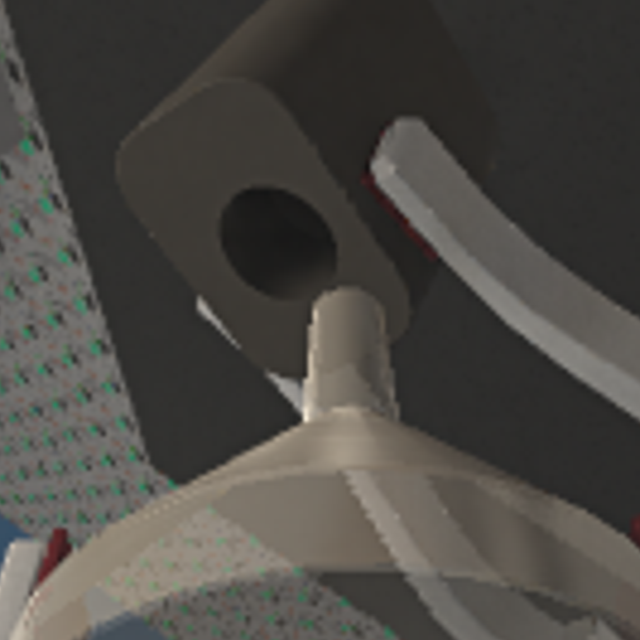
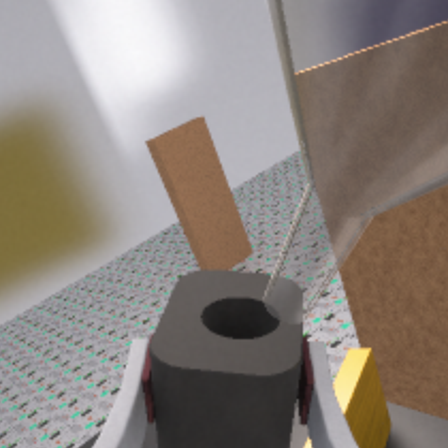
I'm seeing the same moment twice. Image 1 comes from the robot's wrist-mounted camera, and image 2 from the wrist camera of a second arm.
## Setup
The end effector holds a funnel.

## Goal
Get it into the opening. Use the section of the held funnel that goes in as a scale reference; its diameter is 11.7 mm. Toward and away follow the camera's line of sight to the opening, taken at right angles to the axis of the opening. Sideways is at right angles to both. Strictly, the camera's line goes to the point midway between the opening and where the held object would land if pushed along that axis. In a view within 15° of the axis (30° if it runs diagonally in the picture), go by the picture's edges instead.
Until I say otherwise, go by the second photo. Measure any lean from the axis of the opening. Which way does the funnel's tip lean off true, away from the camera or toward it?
Away
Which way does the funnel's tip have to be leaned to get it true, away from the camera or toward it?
Toward
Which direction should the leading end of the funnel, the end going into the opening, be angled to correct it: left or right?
right
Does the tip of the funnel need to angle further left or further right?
Further right
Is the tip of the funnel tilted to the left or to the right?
The tip is tilted to the left.
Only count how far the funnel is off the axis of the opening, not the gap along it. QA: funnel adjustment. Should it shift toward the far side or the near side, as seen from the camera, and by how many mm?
Far side, 10.2 mm
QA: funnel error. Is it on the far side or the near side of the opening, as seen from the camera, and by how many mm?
Near side, 10.2 mm
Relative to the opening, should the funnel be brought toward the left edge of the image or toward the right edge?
It should be brought toward the left edge.
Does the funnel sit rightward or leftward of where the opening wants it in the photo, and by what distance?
Rightward, 9.2 mm
